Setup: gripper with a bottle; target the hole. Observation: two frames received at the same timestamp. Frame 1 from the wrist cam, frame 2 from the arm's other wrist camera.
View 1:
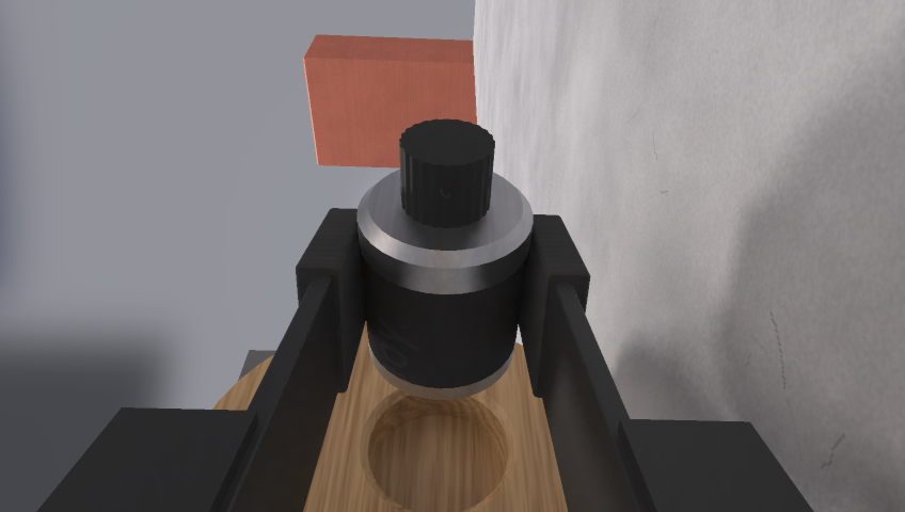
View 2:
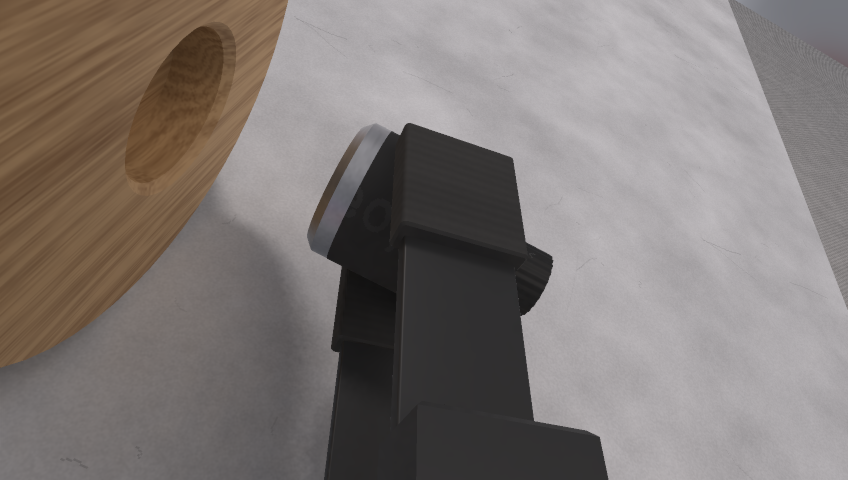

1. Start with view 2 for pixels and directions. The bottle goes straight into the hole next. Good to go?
Yes. It's lined up and straight, so guide it straight in.
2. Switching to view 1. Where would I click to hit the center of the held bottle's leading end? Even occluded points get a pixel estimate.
[441, 346]
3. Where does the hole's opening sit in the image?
[438, 442]
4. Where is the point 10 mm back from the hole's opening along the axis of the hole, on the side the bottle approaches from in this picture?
[439, 419]
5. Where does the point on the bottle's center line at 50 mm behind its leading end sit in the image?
[447, 142]
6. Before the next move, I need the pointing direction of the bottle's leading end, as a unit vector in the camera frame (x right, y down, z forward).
[-0.04, 0.76, 0.64]
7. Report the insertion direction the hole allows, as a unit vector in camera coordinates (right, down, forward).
[-0.04, 0.77, 0.64]
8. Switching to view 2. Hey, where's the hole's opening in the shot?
[186, 112]
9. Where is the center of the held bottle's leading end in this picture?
[336, 183]
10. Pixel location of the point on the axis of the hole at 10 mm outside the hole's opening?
[230, 134]
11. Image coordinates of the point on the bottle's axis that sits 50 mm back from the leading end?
[533, 284]
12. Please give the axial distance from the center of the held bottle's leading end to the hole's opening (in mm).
34.5 mm
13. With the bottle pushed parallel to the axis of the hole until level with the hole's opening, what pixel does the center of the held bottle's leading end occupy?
[191, 108]
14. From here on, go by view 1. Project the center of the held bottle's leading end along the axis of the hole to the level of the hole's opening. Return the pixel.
[439, 435]
